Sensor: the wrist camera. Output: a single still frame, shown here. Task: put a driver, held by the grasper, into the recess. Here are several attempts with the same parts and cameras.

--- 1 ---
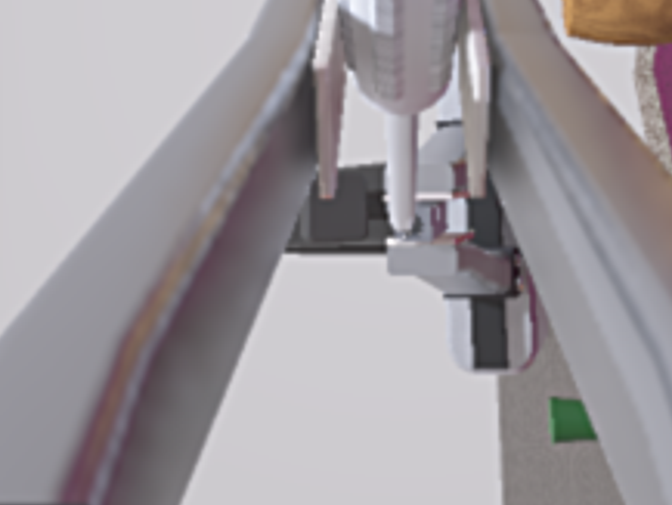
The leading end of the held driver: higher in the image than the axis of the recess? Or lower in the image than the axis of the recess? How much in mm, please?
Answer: 5.2 mm higher

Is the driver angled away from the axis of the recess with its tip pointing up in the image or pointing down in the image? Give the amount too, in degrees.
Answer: 24° down

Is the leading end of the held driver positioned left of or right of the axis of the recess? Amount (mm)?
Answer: 4.1 mm right

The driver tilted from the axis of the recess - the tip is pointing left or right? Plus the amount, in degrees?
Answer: 12° left

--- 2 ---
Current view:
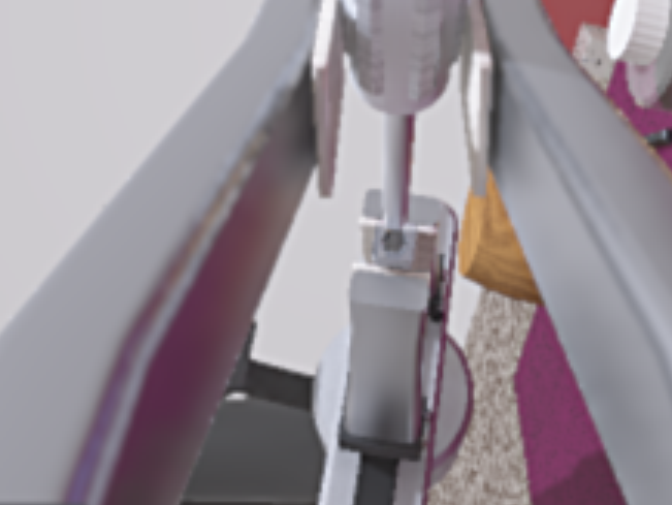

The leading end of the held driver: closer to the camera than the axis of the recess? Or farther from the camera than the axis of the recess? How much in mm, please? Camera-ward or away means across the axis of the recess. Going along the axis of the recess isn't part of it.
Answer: 2.4 mm farther

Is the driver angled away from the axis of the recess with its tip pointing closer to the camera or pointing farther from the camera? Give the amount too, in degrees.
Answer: 0°

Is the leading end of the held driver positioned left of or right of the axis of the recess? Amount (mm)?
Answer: 0.4 mm right

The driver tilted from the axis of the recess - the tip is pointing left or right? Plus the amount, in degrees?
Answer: 1° left
